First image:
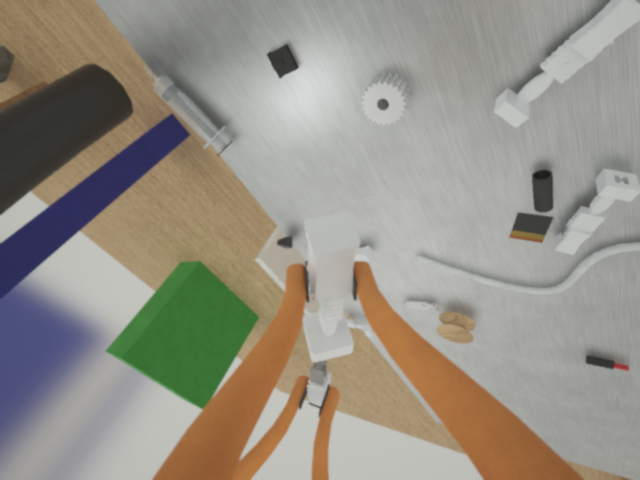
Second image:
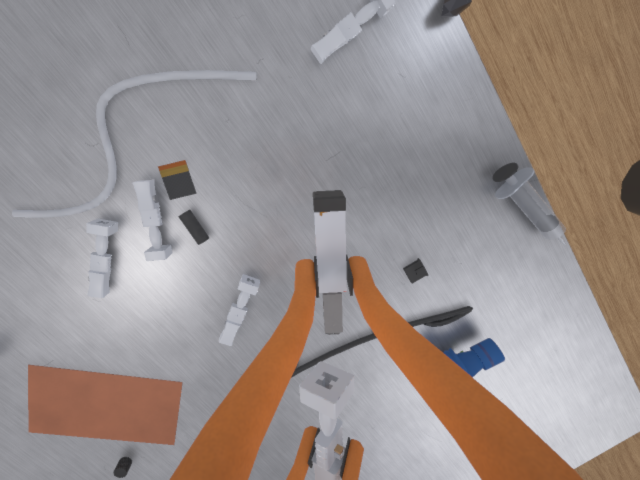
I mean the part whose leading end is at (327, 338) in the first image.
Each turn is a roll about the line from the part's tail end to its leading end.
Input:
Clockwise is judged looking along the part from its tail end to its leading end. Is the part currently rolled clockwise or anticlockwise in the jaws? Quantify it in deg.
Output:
anticlockwise, 12 degrees
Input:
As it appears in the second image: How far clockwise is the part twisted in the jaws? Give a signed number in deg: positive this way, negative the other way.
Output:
12
